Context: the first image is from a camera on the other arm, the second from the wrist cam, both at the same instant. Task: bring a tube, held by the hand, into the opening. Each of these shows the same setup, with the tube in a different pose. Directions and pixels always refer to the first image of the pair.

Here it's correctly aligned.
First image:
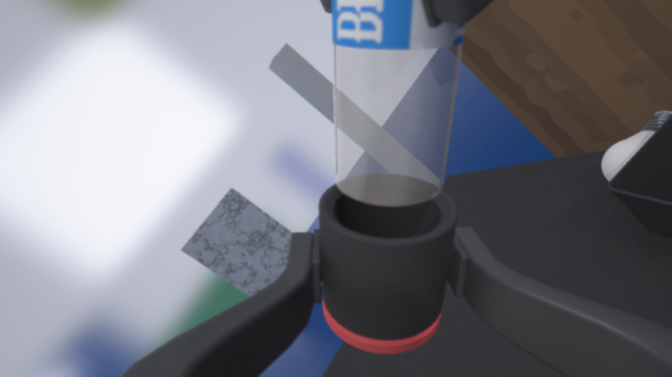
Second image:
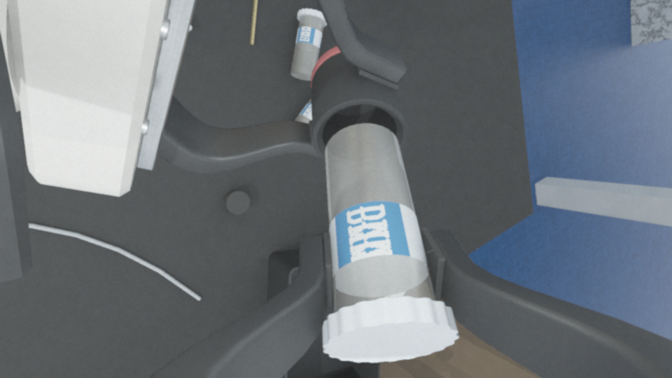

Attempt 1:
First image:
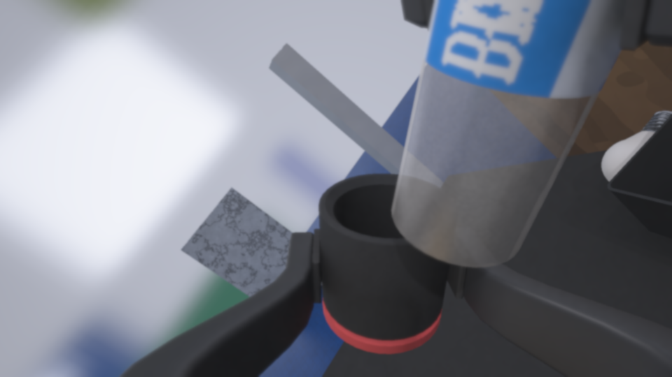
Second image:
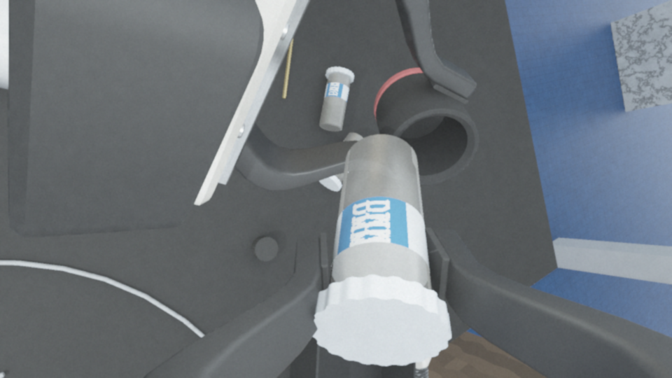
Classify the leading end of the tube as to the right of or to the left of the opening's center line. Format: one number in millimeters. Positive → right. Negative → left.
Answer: 15.1

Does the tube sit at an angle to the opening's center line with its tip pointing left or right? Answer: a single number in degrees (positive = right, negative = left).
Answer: -7

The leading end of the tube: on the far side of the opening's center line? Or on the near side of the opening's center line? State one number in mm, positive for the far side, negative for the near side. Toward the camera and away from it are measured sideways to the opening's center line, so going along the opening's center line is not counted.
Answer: -13.0

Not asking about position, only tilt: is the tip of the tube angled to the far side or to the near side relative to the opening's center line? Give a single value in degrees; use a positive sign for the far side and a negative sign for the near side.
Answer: 6

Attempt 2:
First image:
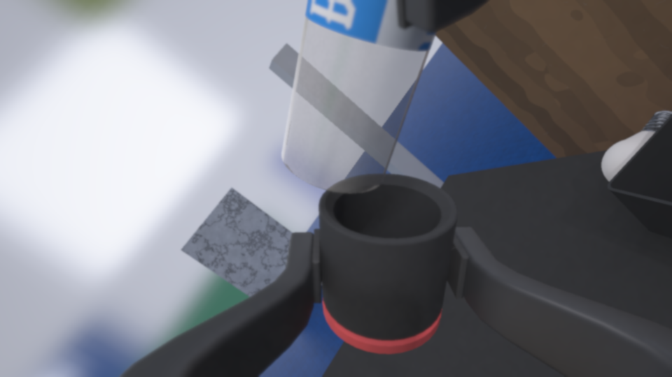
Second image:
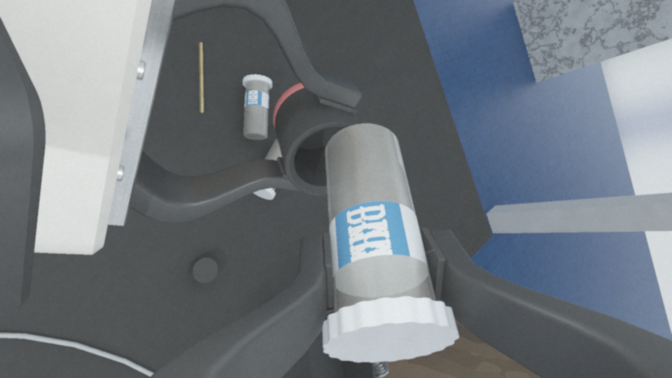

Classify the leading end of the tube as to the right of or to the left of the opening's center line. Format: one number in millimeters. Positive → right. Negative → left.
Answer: -13.6

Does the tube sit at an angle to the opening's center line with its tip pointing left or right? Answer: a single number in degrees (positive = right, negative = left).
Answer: -14

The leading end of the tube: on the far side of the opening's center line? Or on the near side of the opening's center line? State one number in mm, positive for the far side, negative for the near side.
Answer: 2.3

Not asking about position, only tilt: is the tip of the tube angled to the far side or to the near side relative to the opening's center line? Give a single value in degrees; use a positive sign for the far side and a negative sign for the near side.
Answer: 4

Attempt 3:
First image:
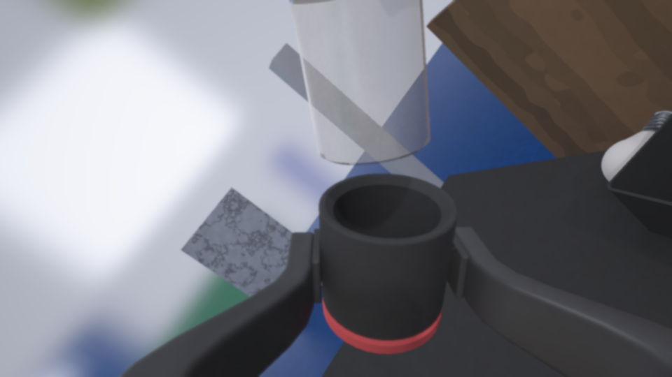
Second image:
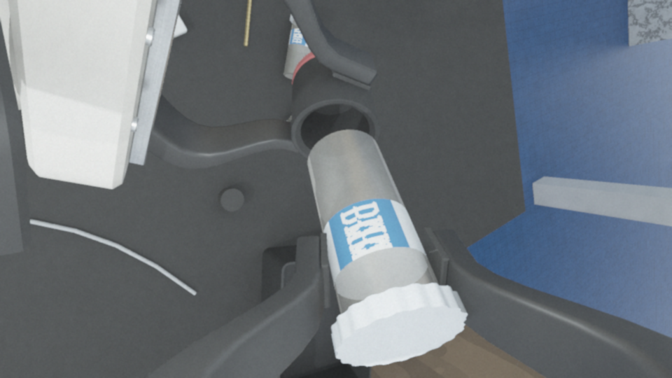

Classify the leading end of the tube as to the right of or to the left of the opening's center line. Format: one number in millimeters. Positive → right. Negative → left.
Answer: -3.8

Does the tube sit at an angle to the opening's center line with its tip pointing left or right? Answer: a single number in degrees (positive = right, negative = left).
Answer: 9

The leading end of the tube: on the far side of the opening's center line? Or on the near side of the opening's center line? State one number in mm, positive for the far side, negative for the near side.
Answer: -0.7

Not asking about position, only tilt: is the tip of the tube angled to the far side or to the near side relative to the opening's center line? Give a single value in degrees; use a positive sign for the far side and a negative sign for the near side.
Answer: -4

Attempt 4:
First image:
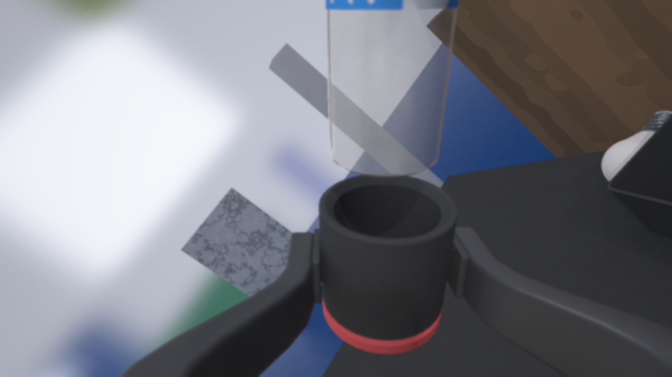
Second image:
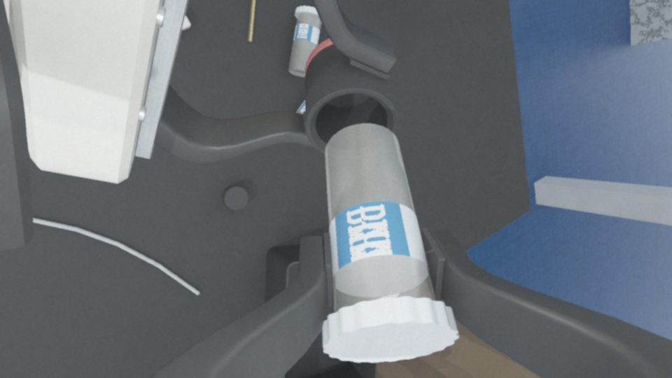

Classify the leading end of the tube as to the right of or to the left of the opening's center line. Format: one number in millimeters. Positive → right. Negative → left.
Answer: -1.5

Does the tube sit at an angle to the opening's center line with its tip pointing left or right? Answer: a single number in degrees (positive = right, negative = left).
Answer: 0

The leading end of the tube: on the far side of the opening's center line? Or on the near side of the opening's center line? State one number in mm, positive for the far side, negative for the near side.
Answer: 1.9

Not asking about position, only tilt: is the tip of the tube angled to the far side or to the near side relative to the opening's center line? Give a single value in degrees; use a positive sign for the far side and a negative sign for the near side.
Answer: 0
